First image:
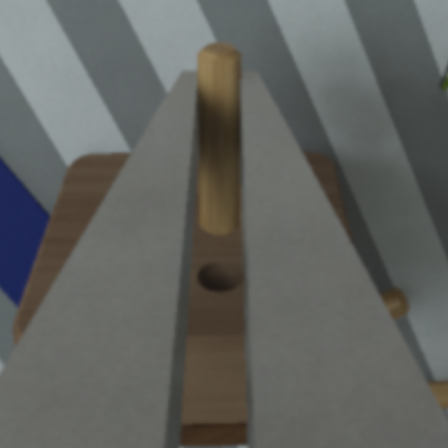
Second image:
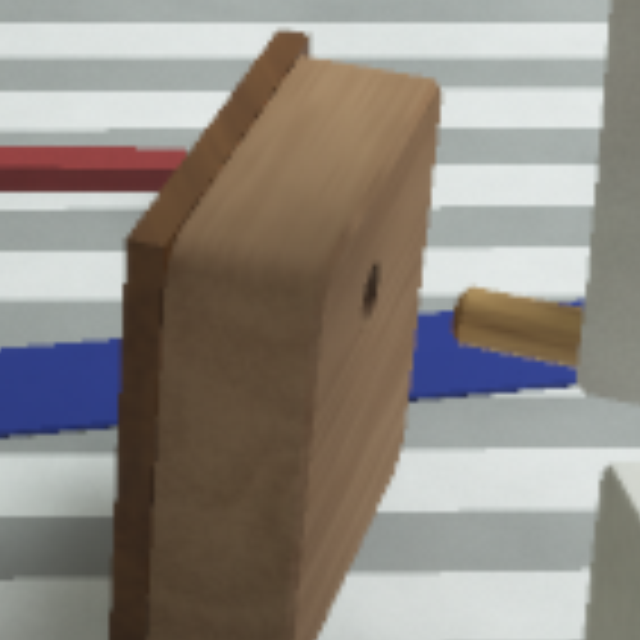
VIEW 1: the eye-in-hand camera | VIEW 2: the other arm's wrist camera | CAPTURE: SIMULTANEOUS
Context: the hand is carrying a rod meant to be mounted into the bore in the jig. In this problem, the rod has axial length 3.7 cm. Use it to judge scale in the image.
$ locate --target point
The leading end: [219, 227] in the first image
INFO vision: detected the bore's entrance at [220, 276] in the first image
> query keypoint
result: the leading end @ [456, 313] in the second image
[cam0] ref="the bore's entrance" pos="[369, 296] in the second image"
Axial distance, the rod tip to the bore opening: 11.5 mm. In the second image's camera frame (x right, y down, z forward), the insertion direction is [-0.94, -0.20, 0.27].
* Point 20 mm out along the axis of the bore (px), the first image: [219, 188]
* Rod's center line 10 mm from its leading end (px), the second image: [533, 328]
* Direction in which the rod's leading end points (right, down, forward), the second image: [-0.94, -0.20, 0.27]
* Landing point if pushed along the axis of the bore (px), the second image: [370, 296]
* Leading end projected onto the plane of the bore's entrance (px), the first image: [219, 276]
